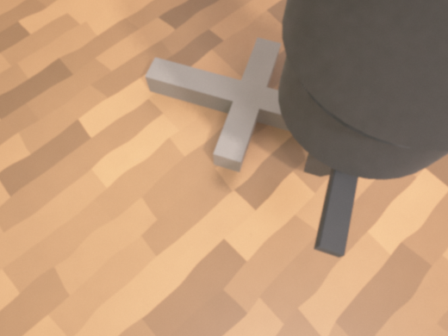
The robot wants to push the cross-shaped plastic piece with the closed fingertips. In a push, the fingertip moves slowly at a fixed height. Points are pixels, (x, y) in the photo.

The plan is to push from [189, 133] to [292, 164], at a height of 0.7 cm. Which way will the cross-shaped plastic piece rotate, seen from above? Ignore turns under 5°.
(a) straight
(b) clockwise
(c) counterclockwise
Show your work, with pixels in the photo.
In the photo, it goes mostly right.
The center of mass is at [248, 101].
The push's line passes below the center of mass.
Pushing right, below the center of mass, turns it counterclockwise.
Answer: c
